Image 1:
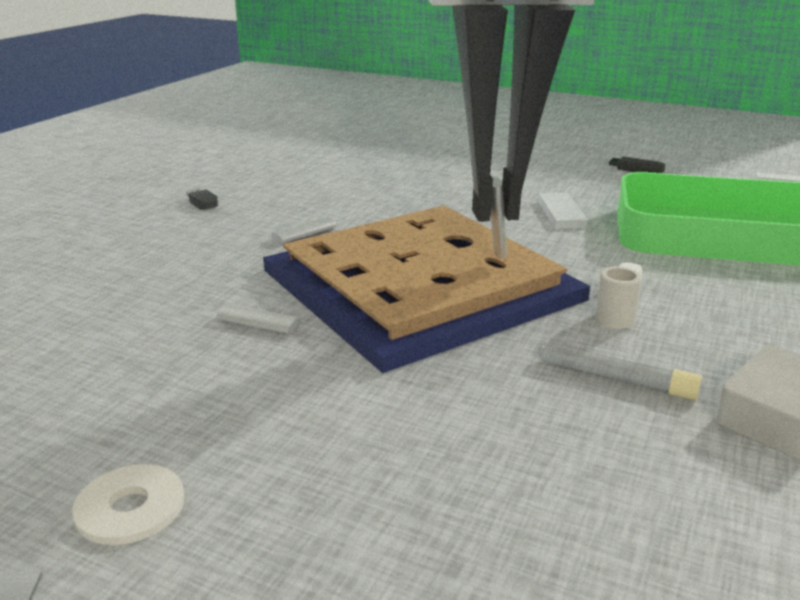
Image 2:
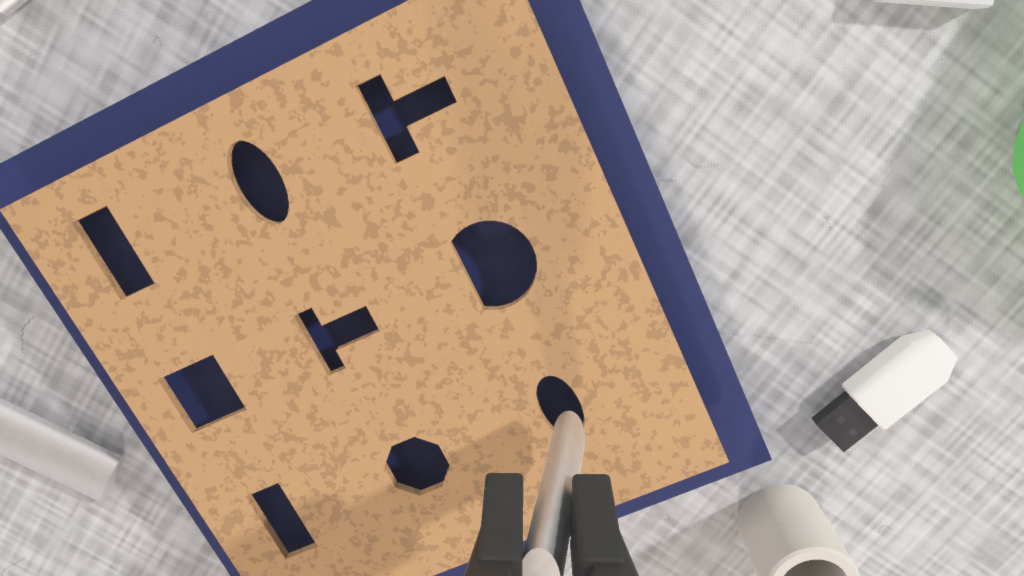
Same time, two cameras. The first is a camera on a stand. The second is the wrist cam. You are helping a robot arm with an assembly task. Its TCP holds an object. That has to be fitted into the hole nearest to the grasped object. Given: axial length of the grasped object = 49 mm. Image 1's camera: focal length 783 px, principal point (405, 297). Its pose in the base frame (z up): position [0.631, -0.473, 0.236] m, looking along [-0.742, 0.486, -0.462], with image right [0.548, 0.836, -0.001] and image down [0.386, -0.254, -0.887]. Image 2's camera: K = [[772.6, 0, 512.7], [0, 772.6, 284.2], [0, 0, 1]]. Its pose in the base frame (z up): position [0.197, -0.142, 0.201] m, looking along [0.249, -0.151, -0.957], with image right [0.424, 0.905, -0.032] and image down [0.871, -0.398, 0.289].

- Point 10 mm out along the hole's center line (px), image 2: (561, 426)
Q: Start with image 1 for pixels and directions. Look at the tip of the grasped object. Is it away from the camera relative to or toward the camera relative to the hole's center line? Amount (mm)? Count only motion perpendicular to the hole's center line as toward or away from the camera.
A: 3.5 mm toward
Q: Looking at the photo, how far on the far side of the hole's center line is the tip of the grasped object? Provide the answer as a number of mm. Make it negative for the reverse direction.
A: -3.5
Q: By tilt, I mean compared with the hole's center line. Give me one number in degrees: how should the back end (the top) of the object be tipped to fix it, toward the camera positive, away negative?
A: -6.4°
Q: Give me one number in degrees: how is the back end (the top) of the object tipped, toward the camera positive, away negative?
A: +6.4°
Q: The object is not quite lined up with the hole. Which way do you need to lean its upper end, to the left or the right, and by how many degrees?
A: To the right, 6.8°
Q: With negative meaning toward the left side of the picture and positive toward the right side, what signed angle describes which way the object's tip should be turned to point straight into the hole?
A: -6.8°
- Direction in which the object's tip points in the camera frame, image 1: [0.13, 0.83, 0.54]
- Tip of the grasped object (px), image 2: (568, 440)
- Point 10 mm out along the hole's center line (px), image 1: (496, 248)
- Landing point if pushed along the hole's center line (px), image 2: (567, 422)
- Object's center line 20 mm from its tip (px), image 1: (498, 224)
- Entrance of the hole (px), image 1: (495, 262)
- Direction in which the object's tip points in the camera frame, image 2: [0.18, -0.36, 0.92]
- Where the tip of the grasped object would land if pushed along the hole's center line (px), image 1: (499, 265)
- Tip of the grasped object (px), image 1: (500, 252)
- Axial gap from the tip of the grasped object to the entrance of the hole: 9.3 mm
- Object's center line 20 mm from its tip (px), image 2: (558, 489)
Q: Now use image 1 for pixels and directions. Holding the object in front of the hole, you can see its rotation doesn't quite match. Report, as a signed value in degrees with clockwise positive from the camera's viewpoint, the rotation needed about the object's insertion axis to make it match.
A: -25.3 degrees
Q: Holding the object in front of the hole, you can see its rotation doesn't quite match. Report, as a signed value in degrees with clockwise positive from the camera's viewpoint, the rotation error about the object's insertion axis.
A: +25.3 degrees
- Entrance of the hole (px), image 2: (560, 407)
